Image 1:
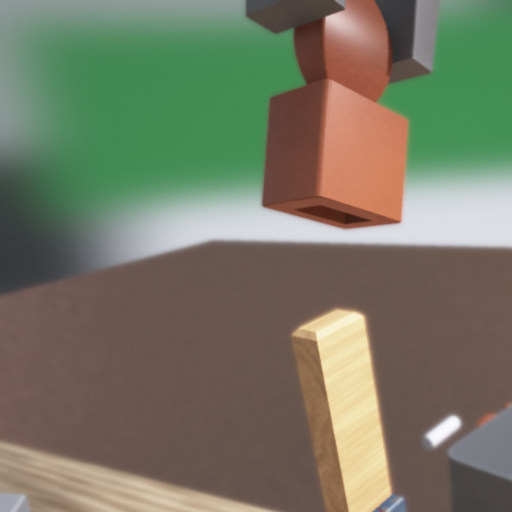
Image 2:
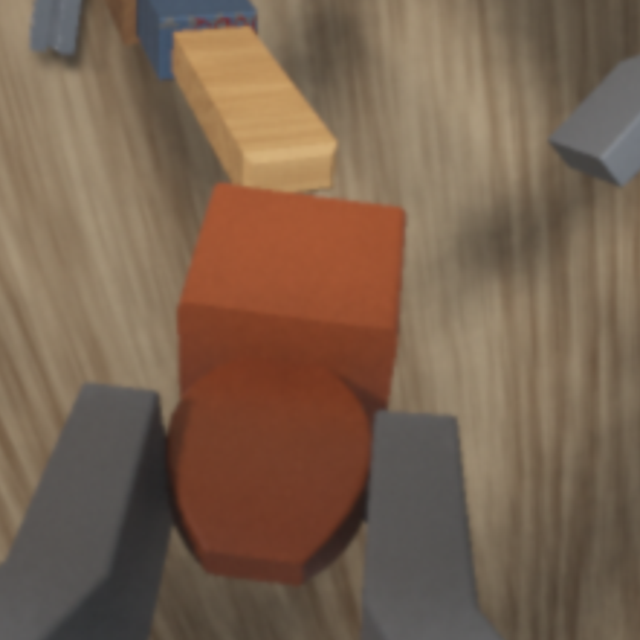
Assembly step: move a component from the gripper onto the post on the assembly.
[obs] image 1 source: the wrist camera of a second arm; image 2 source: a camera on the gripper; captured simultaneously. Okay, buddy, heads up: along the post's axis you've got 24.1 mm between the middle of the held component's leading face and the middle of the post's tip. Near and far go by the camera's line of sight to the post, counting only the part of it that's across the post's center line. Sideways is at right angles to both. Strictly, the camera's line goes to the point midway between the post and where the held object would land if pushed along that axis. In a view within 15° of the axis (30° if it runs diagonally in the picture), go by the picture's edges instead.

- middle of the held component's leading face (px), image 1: (333, 215)
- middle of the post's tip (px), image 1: (327, 320)
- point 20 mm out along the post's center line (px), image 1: (312, 239)
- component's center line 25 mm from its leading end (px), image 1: (340, 109)
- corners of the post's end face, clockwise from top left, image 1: (298, 328), (337, 309), (354, 312), (316, 332)
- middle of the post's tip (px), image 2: (292, 175)
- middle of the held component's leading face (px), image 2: (305, 249)
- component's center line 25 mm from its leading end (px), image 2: (283, 374)
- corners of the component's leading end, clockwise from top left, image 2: (213, 180), (408, 206), (392, 313), (211, 289)
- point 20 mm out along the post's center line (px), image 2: (334, 239)
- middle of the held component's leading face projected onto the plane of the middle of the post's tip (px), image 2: (257, 170)
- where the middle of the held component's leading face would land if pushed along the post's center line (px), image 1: (349, 312)
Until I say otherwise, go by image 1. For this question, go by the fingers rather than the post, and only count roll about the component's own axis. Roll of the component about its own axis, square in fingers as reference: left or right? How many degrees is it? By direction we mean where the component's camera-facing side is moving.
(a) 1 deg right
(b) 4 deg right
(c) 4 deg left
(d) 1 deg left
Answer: c
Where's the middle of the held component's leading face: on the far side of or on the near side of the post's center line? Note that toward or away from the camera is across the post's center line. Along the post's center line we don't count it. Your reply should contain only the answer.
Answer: far side
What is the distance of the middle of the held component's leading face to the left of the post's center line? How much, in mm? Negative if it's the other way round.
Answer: -6
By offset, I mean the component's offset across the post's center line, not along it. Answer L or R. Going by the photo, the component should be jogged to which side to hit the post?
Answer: L
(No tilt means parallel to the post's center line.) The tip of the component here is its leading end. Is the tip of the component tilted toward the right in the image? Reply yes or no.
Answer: no
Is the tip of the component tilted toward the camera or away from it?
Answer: toward
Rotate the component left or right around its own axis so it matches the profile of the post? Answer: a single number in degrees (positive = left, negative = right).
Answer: -1
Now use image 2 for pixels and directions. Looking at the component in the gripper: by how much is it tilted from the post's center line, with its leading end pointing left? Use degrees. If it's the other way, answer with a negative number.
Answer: -25
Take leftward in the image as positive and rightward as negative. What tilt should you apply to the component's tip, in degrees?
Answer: 25°
